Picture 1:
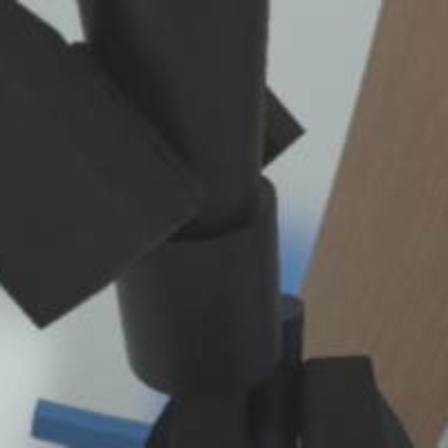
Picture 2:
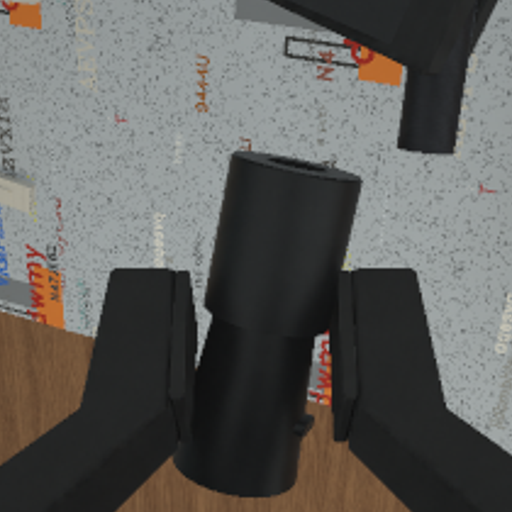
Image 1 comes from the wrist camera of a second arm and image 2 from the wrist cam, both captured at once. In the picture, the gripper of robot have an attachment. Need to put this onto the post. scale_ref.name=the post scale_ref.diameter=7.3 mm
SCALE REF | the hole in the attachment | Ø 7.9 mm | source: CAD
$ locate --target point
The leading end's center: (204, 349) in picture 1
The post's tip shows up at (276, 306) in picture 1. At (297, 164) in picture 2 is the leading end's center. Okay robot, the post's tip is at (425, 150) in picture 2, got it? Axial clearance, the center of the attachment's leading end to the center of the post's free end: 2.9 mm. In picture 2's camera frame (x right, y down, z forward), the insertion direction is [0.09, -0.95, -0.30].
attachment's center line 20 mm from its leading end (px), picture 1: (189, 196)
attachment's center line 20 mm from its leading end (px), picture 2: (266, 315)
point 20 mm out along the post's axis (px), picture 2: (403, 300)
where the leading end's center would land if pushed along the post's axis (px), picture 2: (299, 141)
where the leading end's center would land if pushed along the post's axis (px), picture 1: (204, 370)

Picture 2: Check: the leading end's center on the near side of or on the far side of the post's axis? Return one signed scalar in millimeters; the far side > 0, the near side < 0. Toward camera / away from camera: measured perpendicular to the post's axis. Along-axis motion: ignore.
-4.9

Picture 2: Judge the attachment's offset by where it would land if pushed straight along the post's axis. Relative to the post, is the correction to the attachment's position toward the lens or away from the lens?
Away from the lens

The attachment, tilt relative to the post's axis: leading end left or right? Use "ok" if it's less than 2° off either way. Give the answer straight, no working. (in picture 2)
right

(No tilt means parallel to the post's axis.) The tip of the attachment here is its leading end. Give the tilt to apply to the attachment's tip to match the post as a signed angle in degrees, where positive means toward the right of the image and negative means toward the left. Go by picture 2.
-6°

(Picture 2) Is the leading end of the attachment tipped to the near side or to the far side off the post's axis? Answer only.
far side

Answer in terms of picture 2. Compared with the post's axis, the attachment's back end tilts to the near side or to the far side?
near side

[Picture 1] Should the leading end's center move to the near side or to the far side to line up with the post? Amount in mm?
14.2 mm to the far side

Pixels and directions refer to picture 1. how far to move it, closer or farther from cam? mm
farther, 14.2 mm
